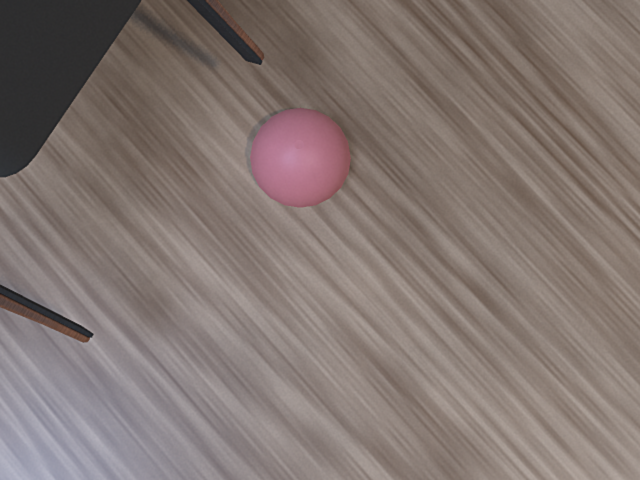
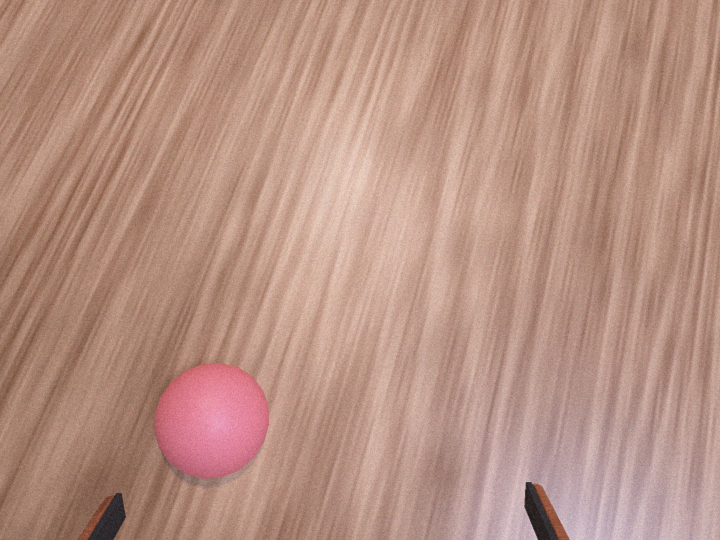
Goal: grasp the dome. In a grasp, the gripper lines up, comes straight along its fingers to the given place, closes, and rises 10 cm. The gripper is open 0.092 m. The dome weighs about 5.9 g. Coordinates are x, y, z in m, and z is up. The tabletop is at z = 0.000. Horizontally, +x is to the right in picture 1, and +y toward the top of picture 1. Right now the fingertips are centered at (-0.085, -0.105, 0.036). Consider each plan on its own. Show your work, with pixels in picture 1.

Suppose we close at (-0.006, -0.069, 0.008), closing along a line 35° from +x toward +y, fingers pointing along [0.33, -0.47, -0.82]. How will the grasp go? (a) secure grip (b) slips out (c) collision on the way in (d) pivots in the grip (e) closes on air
Open fingertips: (314, 185) and (539, 29)
Their height above the table: 0.008 m
Way in: a finger hits the dome at (295, 156).
Answer: c

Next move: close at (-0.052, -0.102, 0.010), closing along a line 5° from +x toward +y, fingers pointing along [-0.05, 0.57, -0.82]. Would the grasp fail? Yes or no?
Open fingertips: (145, 213) and (430, 190)
Their height above the table: 0.010 m
Way in: clear.
Between the pads: nothing. They close 0.001 m short of it.
Answer: Yes

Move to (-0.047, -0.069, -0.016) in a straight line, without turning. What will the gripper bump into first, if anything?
Path of the gripper's tip: (173, 193) to (307, 129)
Height above the table: 0.036 m to -0.016 m
After 0.049 m, a finger hits the table at (332, 30).
Answer: The table
